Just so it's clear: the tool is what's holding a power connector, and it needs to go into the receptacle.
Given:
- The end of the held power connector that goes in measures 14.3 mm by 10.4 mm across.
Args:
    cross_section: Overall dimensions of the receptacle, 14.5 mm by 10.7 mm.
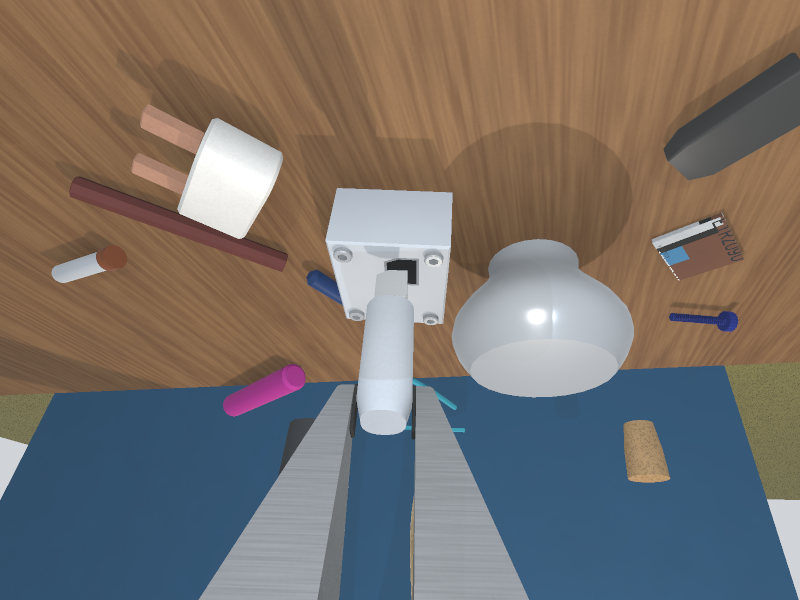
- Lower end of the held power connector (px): (392, 284)
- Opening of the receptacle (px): (401, 271)
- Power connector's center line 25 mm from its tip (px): (388, 341)
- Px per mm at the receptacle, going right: 2.7
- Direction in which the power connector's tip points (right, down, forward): [0.02, -0.74, 0.67]
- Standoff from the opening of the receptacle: 0.94 cm
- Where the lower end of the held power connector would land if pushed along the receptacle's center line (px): (394, 263)
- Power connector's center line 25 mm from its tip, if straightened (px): (385, 349)
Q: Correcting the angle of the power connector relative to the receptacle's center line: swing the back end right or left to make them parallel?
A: Left
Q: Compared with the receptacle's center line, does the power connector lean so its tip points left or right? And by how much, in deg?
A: 2° left
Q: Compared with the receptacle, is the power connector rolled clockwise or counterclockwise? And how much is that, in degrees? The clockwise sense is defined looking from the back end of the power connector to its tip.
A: 1° clockwise
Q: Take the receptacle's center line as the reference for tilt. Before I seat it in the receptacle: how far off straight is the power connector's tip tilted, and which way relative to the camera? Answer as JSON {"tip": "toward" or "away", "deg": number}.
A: {"tip": "away", "deg": 11}
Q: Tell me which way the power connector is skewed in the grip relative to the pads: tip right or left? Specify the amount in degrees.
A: 0°
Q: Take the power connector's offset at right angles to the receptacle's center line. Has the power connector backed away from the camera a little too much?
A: No
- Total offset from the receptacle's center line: 0.55 cm
